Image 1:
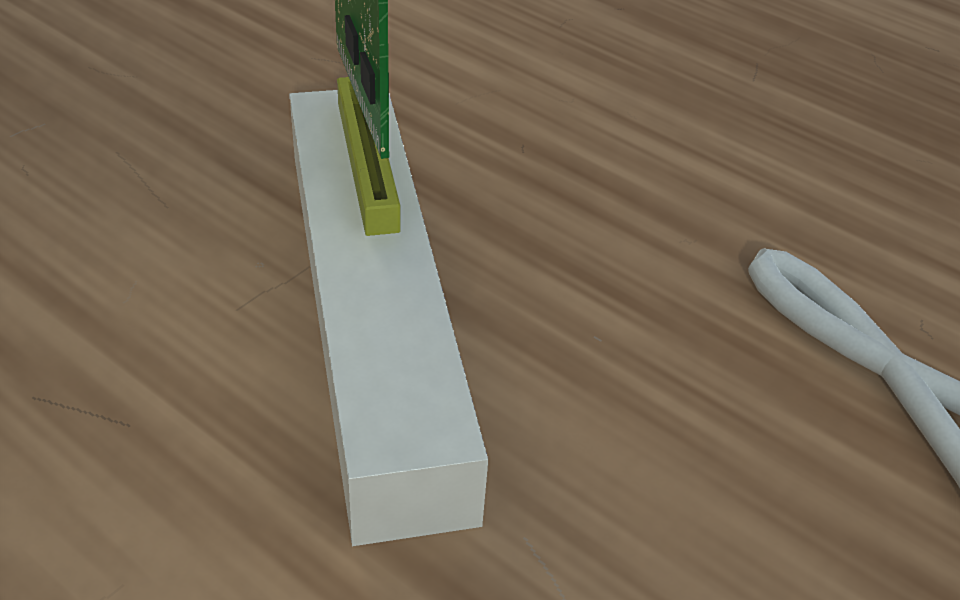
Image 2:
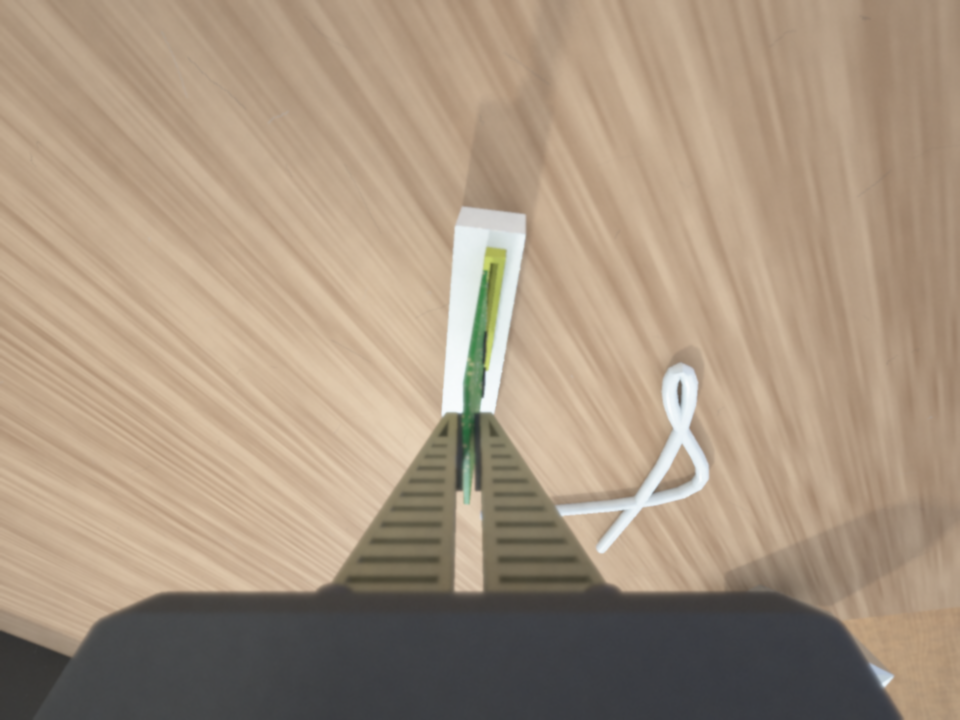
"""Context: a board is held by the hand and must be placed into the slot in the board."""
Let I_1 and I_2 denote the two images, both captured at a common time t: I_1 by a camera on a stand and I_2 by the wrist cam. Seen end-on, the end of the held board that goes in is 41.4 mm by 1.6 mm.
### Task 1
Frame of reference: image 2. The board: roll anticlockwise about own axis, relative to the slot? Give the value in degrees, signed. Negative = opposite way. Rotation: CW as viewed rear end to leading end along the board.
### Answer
5
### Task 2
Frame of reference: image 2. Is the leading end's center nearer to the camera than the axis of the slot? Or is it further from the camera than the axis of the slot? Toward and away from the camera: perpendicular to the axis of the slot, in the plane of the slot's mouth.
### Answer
Nearer
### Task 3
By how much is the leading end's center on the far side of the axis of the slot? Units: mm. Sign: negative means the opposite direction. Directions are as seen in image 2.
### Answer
-1.7
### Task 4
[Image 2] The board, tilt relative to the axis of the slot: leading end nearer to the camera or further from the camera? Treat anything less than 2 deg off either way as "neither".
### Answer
neither
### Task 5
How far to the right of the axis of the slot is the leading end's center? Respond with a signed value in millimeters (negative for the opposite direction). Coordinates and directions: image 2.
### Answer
-0.6
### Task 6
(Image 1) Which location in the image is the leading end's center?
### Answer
x=361, y=99
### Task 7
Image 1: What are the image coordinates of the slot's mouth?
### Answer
x=366, y=136
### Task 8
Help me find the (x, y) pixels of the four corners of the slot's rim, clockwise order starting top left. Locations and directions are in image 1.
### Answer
x=347, y=81, x=359, y=80, x=387, y=199, x=374, y=200
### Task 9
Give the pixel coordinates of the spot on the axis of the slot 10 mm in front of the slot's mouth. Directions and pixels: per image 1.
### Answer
x=365, y=95
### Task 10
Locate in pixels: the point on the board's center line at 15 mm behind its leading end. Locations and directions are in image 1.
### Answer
x=359, y=34
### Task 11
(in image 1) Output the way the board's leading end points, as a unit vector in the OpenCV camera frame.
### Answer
[-0.05, 0.72, 0.69]
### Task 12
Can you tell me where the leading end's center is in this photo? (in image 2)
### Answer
x=483, y=327
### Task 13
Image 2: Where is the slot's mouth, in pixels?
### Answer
x=486, y=319
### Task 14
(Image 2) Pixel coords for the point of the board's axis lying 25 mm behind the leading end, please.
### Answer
x=477, y=375
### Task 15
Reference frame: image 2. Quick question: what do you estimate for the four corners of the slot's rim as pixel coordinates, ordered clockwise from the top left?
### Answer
x=490, y=262, x=498, y=263, x=483, y=366, x=476, y=366
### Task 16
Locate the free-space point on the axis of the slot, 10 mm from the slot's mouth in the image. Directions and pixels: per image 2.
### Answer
x=484, y=335
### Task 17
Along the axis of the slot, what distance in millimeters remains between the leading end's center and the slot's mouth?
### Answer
8.0 mm
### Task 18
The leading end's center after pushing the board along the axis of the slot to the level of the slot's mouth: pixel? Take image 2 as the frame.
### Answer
x=485, y=314
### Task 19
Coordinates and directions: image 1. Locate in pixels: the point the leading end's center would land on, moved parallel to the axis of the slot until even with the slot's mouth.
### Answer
x=362, y=132
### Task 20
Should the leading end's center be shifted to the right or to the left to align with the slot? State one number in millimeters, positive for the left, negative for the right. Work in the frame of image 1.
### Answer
-0.8
